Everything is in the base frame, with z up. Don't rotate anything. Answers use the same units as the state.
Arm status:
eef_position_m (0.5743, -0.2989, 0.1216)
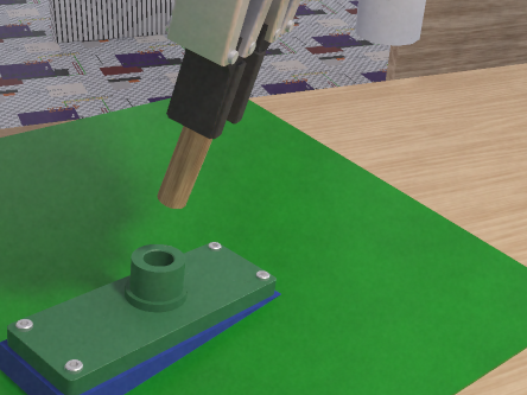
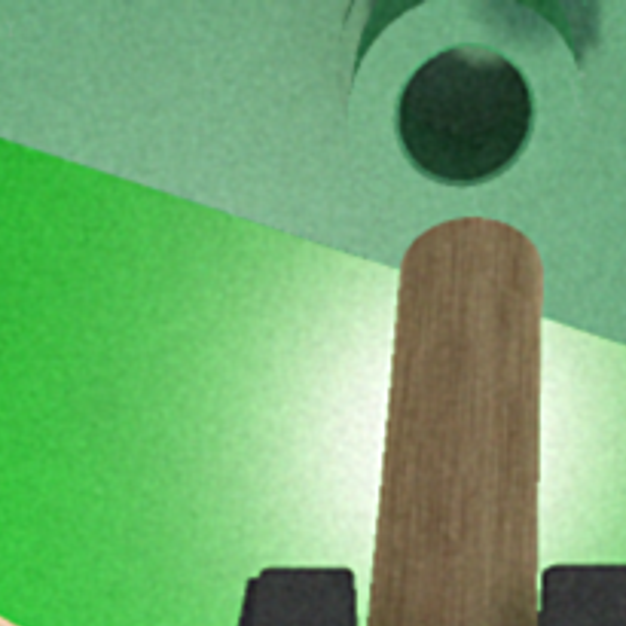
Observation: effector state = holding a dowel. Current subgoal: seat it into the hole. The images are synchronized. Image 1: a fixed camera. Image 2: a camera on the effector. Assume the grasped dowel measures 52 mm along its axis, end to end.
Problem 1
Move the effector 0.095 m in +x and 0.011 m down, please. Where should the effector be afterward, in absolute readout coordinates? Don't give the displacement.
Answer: (0.6693, -0.2989, 0.1106)
